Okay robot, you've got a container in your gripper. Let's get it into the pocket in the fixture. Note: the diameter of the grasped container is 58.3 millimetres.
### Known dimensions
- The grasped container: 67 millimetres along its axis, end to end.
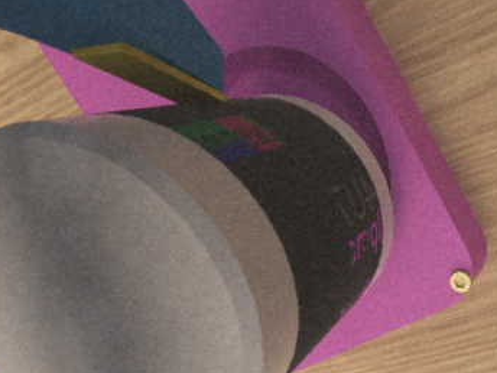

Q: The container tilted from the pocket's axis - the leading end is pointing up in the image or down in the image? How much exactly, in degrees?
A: Up, 2°
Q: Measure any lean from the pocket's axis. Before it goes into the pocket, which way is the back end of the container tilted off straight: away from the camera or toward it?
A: The back end is tilted 3° toward the camera.
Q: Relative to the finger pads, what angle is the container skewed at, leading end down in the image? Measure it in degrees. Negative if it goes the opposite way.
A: -22
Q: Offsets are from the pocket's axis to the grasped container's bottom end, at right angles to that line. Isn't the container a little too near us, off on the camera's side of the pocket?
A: Yes
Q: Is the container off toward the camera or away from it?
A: toward
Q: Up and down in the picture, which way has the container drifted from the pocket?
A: Down
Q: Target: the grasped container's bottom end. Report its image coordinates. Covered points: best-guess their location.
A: (290, 210)
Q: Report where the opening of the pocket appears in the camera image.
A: (280, 174)
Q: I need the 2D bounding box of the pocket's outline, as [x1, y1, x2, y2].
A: [179, 46, 390, 285]
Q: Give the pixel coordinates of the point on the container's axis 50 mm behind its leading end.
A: (159, 278)
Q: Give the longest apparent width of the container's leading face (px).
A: 212 px
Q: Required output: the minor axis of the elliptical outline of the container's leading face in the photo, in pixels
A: 176 px
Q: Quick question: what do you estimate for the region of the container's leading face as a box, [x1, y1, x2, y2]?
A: [198, 103, 387, 303]
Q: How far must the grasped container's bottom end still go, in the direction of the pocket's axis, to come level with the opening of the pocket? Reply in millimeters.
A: 9.1 mm
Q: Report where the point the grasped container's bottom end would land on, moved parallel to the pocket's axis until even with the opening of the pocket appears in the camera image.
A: (308, 202)
